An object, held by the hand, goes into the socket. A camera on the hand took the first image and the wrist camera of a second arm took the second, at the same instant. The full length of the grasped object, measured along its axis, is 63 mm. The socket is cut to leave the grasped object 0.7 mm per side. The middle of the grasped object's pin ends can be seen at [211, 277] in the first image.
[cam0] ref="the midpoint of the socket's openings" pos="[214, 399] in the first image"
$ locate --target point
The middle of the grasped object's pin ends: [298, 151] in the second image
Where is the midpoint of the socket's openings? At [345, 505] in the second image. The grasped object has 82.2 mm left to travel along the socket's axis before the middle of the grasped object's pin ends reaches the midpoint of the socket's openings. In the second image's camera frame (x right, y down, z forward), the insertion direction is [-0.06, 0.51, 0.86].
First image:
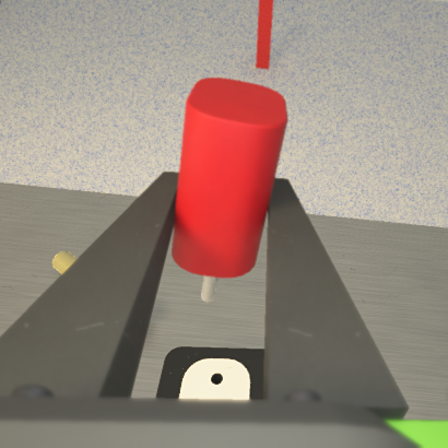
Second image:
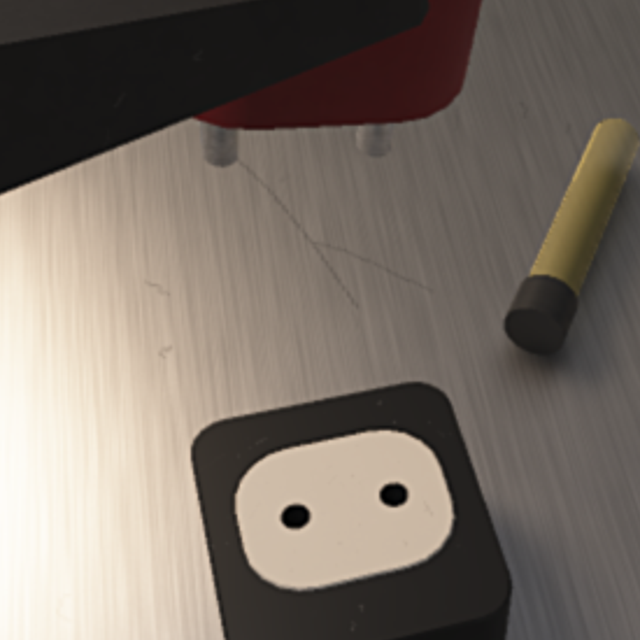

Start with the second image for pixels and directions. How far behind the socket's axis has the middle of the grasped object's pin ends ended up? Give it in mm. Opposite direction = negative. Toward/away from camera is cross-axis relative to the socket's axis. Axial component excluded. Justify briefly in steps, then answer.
The second image: bottom at [298, 151], socket at [345, 505]
The first image: bottom at [211, 277], socket at [214, 399]
Let g be the gap along the axis, d the offset away from the second image's camera, and s the offset to the right in the second image
s ≈ 0.6 mm
In the second image it looks 44.0 mm out along the axis: 0.54 g + 0.84 d = 44.0
In the first image it looks 0.1 mm across the axis (right is positive): -0.97 d + 0.25 s = 0.1
Solving: g = 81.4 mm, d = 0.1 mm
Final answer: 0.1
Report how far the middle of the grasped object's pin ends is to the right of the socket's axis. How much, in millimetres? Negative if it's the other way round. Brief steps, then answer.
Bottom at [298, 151], socket at [345, 505]
Gap along the axis ≈ 82.2 mm
Pushed straight in, it lands at [348, 504]
Its miss has a component of 3.2 px to the right
Scale that way ≈ 5.31 px/mm
Offset = 3.2 / 5.31 = 0.6 mm
Final answer: 0.6
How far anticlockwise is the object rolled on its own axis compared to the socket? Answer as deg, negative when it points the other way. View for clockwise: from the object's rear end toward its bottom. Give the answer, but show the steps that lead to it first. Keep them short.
Across its bottom, its midline runs from [202, 157] to [389, 146]
Matched to the socket, that would run from [202, 157] to [389, 146]
So it's rolled about 0°
Final answer: 0
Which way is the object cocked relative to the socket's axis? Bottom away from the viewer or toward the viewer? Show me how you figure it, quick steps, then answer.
If it were straight, the object would be seen about 51° from end-on
It's seen about 45° from end-on
Its rear end leans 51 - 45 = 6° toward the viewer, so its bottom points away from the viewer
Final answer: away
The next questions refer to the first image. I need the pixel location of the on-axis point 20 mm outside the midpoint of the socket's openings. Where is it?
[213, 375]
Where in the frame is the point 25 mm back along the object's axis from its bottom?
[220, 217]
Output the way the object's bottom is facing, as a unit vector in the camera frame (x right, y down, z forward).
[-0.21, 0.86, 0.47]
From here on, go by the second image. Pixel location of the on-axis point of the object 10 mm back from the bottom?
[301, 87]
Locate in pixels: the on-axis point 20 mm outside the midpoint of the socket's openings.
[336, 444]
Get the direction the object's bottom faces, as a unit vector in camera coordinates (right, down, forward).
[-0.21, 0.43, 0.88]
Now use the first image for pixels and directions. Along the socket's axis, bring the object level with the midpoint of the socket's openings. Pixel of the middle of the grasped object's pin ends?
[214, 397]
